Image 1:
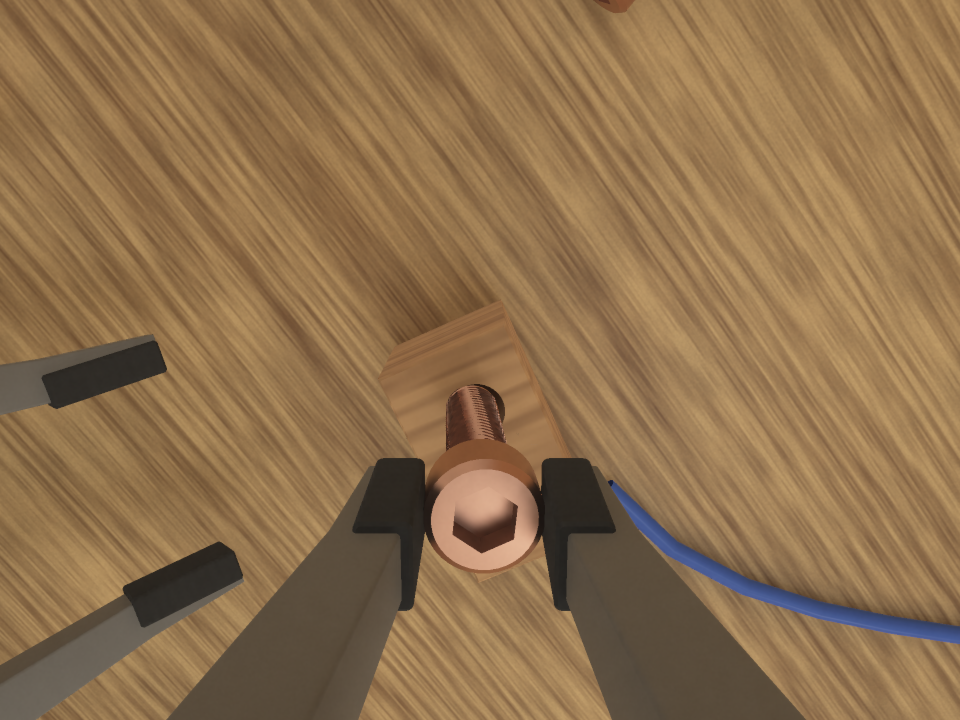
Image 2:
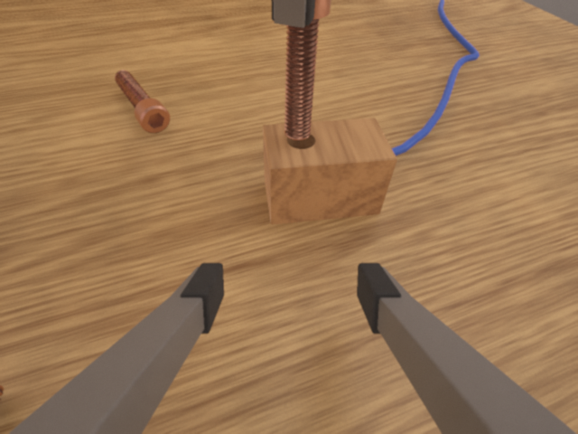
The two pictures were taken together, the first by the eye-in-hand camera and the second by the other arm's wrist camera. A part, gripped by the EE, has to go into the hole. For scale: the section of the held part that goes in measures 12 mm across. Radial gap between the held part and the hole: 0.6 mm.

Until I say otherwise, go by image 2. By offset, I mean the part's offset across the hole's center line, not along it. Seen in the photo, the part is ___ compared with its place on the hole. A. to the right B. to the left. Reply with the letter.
B
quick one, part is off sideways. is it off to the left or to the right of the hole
to the left
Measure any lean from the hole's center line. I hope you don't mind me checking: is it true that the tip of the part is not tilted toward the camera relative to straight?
No
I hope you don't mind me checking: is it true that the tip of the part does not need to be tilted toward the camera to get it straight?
Yes
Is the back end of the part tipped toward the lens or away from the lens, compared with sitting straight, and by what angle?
Away from the lens, 2.6°
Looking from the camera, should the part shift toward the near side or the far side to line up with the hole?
Far side
